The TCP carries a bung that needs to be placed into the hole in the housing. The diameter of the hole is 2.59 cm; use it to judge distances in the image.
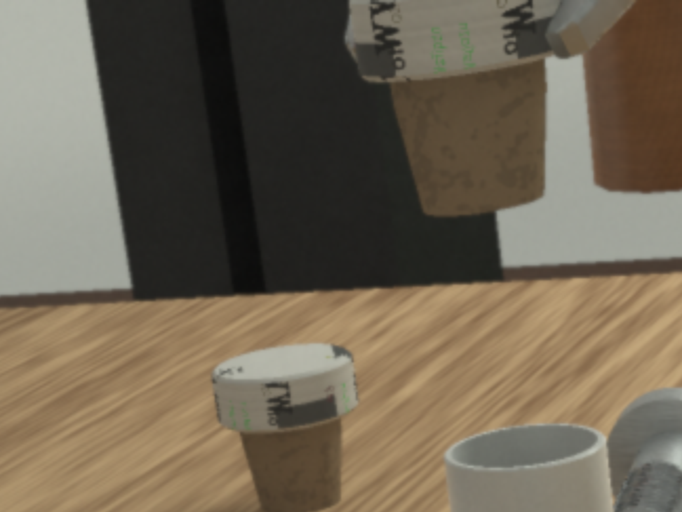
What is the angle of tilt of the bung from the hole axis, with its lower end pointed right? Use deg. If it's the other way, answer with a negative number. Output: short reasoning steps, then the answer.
Lower end at (483,202)
30 mm back along its center line: (461,25)
If it were straight, that would be at (462,24)
The difference has a component of 1.7 px left
At about 6.07 px/mm, that's 1.7 / 6.07 = 0.3 mm
Its top leans asin(0.3 / 30) = 1° that way, so its lower end points right
Answer: +1
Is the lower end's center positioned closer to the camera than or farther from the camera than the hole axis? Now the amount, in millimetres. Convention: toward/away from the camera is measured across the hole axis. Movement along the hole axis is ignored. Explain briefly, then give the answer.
Lower end at (483,202), hole at (523,445)
Gap along the axis ≈ 44.4 mm
Pushed straight in, it lands at (512,452)
Its miss has a component of 5.2 px closer to the camera
Scale that way ≈ 1.54 px/mm
Offset = 5.2 / 1.54 = 3.4 mm
Answer: Closer, 3.4 mm
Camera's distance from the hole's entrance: 41.0 cm
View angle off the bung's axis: 81°
